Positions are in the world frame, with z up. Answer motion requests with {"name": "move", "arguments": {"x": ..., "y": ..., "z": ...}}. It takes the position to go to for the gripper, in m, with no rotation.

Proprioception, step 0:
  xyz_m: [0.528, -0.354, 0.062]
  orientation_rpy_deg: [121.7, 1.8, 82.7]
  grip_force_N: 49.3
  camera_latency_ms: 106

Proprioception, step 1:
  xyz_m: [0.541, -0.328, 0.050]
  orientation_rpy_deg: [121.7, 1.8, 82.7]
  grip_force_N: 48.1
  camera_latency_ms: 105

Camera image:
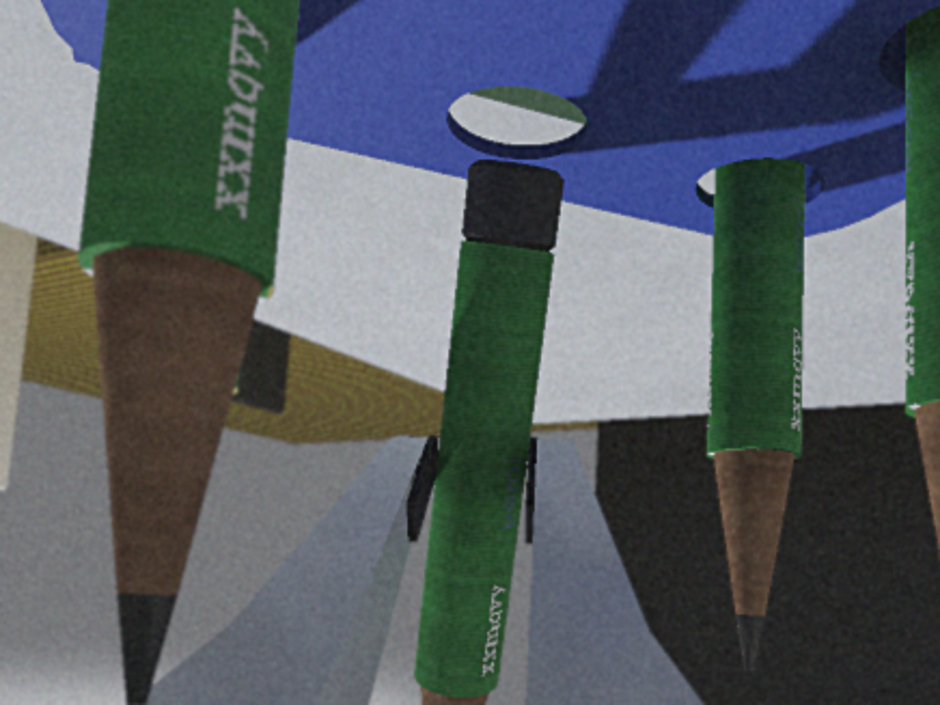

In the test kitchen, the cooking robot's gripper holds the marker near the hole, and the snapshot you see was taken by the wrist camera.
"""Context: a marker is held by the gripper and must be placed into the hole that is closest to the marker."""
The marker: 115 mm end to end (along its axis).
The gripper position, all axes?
[0.541, -0.328, 0.050]
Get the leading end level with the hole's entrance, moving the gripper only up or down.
{"name": "move", "arguments": {"x": 0.541, "y": -0.328, "z": 0.046}}
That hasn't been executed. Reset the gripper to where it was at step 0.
{"name": "move", "arguments": {"x": 0.528, "y": -0.354, "z": 0.062}}
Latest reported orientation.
[121.7, 1.8, 82.7]
